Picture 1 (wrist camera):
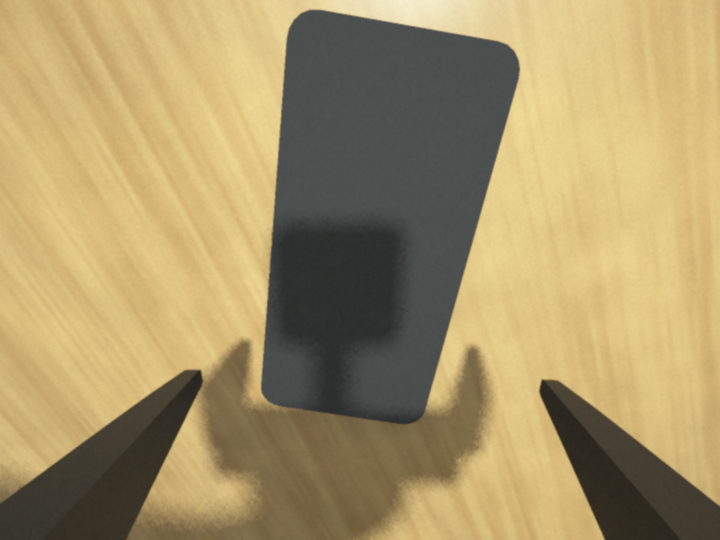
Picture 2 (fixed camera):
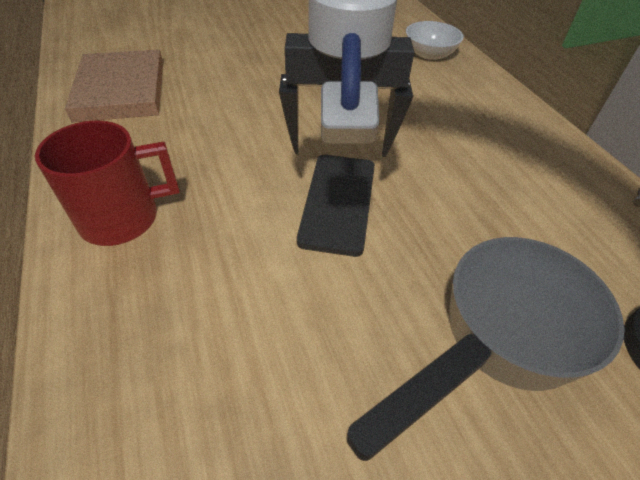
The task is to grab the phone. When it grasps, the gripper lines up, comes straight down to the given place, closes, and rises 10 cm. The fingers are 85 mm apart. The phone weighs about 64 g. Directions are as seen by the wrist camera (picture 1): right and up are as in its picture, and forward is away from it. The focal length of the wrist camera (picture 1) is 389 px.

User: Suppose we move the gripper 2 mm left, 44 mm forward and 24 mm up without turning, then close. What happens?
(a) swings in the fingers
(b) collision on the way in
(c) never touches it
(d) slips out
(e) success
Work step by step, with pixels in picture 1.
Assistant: Open fingertips: (244, 276) and (477, 281)
Their height above the table: 5 mm
Way in: clear.
The fingers overlap it by 4 mm from their tips.
Width at the pads: 68 mm
Once gripped, the pads press on it about 10° from head-on.
Weight: about 64 g
Center of mass: (368, 254), 9 mm horizontally from the middle of where it's gripped
The pads can hold that.
Answer: e
